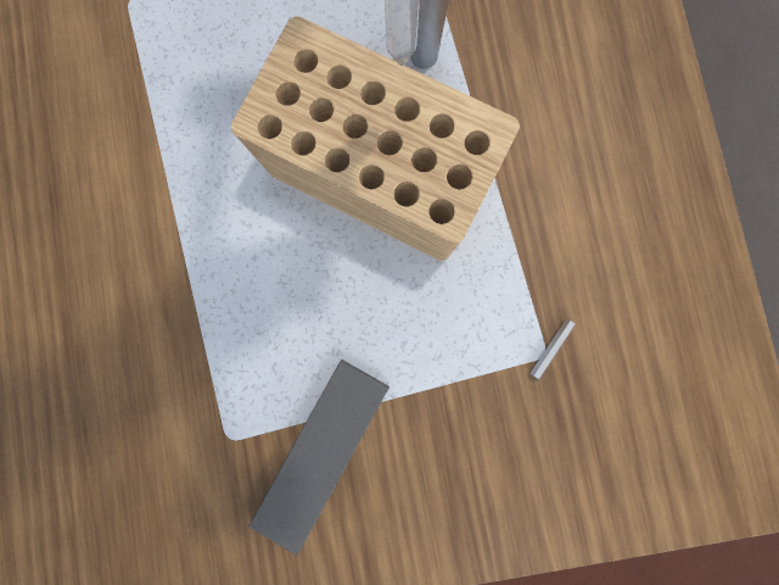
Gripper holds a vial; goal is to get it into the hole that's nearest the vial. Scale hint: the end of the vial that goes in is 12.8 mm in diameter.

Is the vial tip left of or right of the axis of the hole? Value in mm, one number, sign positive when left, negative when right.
3
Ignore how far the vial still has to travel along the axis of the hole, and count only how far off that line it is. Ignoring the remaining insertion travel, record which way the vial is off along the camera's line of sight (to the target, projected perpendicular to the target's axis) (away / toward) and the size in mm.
Toward, 2 mm
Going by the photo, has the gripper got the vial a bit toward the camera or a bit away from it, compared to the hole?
A bit toward the camera, 2 mm.
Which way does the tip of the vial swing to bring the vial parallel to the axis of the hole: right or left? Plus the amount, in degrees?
0°
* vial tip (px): (401, 62)
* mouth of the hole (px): (407, 109)
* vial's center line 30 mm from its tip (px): (401, 9)
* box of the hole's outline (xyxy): [394, 97, 419, 121]
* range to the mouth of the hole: 23.8 cm
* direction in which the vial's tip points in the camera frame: [0.03, 0.08, 1.00]
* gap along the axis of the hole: 41 mm
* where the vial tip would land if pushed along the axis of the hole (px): (400, 111)
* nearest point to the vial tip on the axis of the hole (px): (408, 59)
